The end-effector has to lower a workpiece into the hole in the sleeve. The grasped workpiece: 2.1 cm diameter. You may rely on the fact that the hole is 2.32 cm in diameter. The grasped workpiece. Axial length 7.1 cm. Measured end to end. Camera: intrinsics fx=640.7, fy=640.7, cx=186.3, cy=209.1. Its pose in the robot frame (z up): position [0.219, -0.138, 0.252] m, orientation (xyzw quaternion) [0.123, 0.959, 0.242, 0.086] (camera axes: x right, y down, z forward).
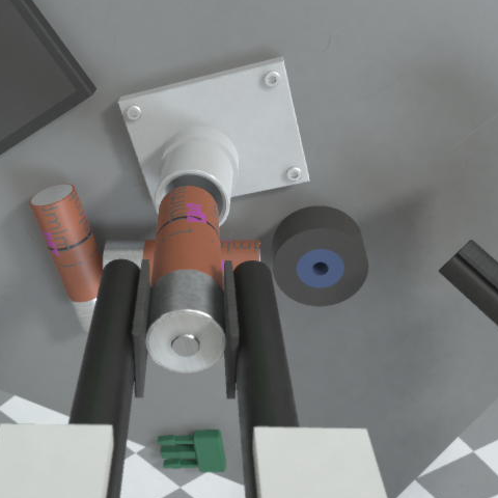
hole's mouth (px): x=191, y=204
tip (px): x=188, y=211
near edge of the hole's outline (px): x=197, y=177
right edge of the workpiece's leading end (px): x=217, y=216
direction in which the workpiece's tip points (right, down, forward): [0.01, -0.48, 0.88]
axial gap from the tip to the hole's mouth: 11.2 mm
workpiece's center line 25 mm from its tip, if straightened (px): x=180, y=250
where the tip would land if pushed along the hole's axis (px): x=191, y=197
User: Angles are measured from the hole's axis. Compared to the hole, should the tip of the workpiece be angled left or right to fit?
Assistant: Right.
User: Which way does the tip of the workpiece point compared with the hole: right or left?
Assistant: Left
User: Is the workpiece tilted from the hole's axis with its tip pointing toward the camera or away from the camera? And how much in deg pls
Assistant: 1° away
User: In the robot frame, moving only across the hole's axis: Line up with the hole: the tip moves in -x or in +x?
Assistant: +x
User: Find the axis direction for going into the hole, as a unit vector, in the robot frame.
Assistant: [0.00, 0.00, -1.00]
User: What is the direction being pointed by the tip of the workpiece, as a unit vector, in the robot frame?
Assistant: [0.09, -0.02, -1.00]
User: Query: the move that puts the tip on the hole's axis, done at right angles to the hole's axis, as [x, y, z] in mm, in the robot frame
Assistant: [0.8, 3.0, 0.0]
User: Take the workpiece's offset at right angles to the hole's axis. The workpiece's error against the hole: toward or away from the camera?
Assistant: Toward
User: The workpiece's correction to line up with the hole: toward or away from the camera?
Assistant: Away
